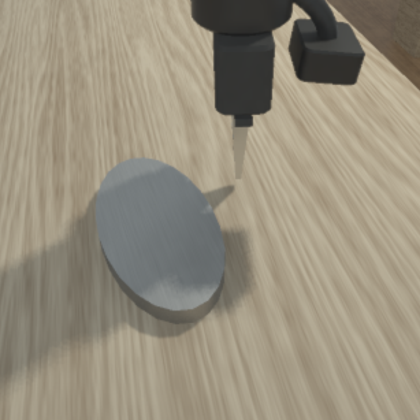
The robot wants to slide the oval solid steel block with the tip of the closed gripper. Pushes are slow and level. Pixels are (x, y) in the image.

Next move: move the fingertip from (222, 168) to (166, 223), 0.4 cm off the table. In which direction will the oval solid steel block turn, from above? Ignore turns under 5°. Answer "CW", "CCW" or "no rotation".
no rotation
